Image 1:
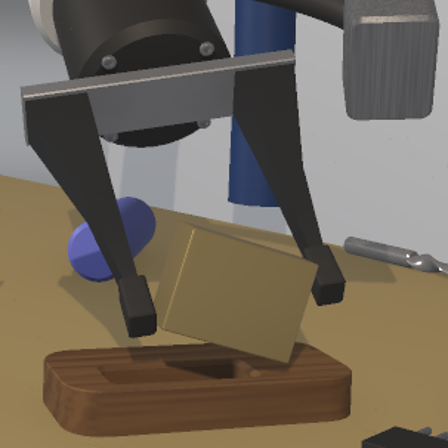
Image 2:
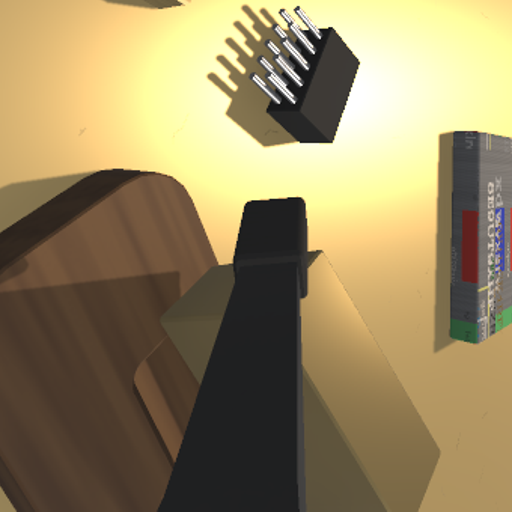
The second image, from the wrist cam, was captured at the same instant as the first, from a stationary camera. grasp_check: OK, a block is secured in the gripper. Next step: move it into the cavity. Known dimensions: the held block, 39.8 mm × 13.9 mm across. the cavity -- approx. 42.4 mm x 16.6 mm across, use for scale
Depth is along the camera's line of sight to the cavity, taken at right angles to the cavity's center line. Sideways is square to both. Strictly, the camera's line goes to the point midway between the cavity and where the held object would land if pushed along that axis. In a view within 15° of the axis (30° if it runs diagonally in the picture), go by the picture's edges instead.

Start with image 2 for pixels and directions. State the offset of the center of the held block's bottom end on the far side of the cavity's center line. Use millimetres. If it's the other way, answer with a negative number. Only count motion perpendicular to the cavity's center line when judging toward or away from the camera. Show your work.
Image 2: leading end at x=243, y=380, cavity at x=211, y=424
Image 1: leading end at x=217, y=341, cavity at x=178, y=371
Let g be the gap along the axis, d the offset away from image 2's camera, and s the offset downward in image 2
s ≈ -8.3 mm
In image 2 it looks 2.2 mm out along the axis: 0.76 g + 0.65 d + 0.03 s = 2.2
In image 1 it looks 8.8 mm out along the axis: 0.96 g - 0.2 d + 0.18 s = 8.8
Solving: g = 9.3 mm, d = -7.1 mm
Final answer: -7.1

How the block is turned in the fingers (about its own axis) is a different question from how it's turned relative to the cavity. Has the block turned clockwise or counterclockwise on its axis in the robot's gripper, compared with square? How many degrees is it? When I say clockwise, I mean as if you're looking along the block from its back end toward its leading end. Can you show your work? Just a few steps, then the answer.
Across its leading end, its midline runs from x=217, y=414 to x=266, y=350
Square in the fingers, that would run from x=215, y=409 to x=268, y=354
So it's rolled about 7° counterclockwise
Final answer: Counterclockwise, 7 deg

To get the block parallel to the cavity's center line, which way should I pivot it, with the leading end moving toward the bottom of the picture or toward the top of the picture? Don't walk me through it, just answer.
Up

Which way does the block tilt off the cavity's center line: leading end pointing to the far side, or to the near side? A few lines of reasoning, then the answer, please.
Leading end at x=243, y=380
20 mm back along its center line: x=319, y=386
If it were straight, that would be at x=332, y=415
The difference has a component of 17.2 px to the near side
At about 3.44 px/mm, that's 17.2 / 3.44 = 5.0 mm
Its back end leans asin(5.0 / 20) = 14° that way, so its leading end points to the far side
Final answer: Far side
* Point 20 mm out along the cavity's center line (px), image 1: x=181, y=301
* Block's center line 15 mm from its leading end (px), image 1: x=233, y=290
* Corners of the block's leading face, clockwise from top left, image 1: x=147, y=317, x=269, y=351, x=288, y=364, x=162, y=330
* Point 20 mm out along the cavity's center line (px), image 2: x=292, y=462
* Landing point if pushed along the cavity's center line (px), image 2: x=208, y=367
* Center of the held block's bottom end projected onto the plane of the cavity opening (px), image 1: x=216, y=373
